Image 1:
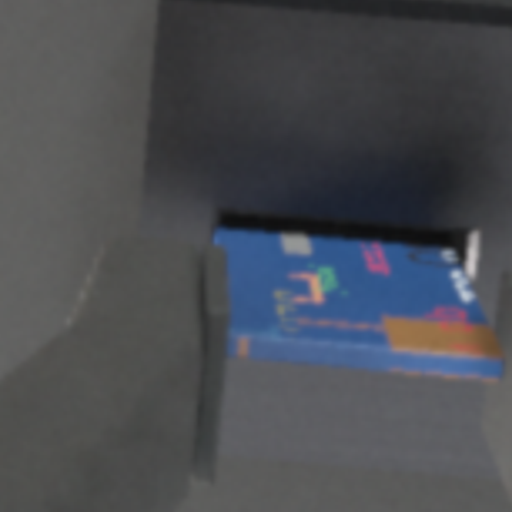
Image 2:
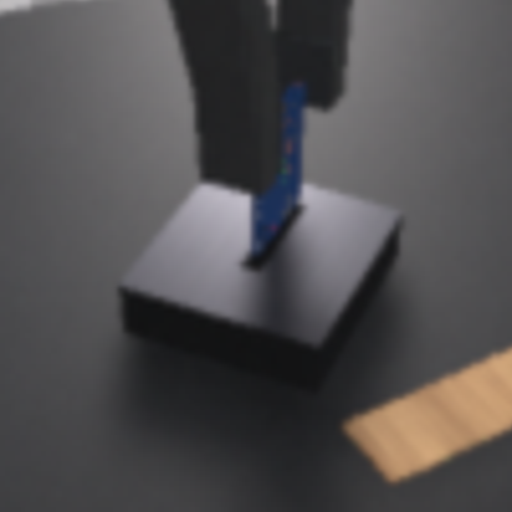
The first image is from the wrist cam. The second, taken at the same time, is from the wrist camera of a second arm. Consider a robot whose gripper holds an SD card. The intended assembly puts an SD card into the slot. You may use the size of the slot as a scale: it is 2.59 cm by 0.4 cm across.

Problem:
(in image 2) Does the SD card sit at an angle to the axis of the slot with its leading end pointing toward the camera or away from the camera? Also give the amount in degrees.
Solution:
0 deg
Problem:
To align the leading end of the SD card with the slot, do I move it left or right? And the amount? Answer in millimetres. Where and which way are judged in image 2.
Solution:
1 mm left
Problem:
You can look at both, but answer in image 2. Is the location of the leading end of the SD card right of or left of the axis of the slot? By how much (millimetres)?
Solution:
1 mm right
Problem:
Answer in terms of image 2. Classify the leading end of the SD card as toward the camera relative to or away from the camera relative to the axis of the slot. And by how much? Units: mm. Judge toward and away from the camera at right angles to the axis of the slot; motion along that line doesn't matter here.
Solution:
1 mm away
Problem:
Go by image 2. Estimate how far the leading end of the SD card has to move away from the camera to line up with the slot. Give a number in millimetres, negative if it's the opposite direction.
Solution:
-1
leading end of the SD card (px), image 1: x=332, y=248
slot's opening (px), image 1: x=343, y=243
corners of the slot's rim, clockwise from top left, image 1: x=219, y=213, x=472, y=235, x=467, y=272, x=215, y=251
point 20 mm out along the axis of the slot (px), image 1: x=361, y=305
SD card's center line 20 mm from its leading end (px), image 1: x=349, y=311
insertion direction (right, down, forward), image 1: [0.03, -0.21, 0.98]
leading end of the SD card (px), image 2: x=276, y=223
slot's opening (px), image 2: x=273, y=235
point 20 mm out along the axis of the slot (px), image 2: x=274, y=165
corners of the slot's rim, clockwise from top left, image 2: x=288, y=201, x=304, y=206, x=258, y=270, x=241, y=265
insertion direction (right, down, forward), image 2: [-0.03, 0.59, 0.81]
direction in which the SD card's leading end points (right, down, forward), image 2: [-0.03, 0.59, 0.81]
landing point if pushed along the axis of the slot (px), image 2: x=276, y=231
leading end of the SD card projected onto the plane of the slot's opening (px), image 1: x=330, y=242
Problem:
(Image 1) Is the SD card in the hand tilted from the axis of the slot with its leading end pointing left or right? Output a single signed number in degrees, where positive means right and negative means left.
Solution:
0
